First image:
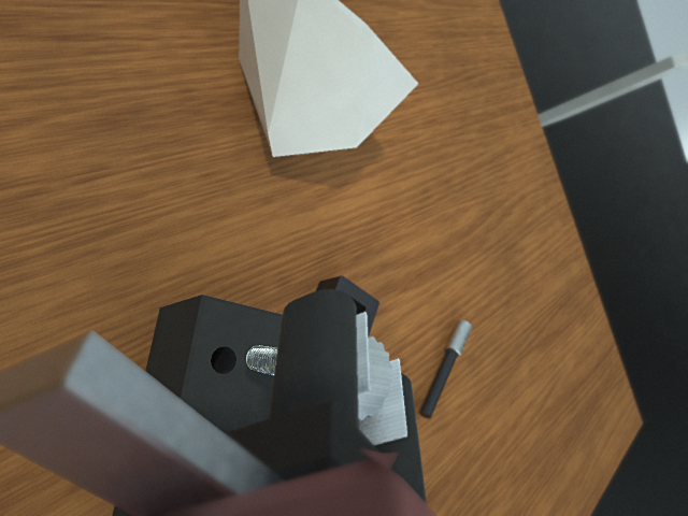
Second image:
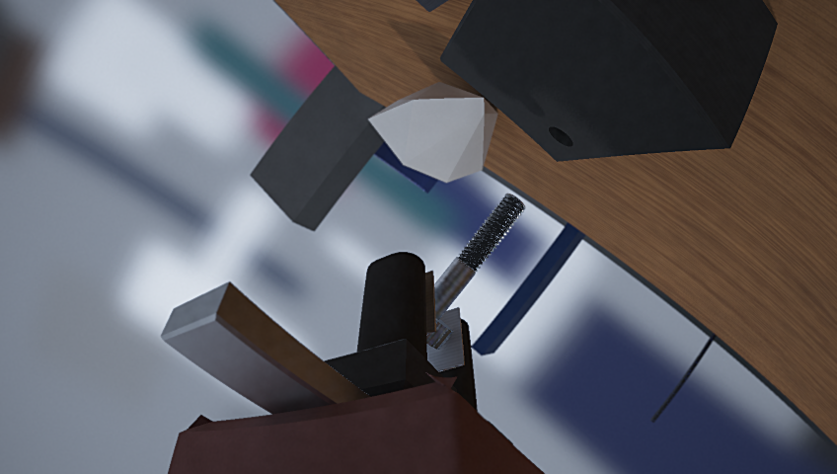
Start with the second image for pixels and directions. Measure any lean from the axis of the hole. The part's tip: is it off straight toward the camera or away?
Away, by 6°.
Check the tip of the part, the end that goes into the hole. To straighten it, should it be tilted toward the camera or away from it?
Toward the camera
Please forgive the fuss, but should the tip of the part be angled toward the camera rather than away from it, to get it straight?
Yes
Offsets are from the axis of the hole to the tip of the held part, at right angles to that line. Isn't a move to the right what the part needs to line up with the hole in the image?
No
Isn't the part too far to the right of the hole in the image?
Yes
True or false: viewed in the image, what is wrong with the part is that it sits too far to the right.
True
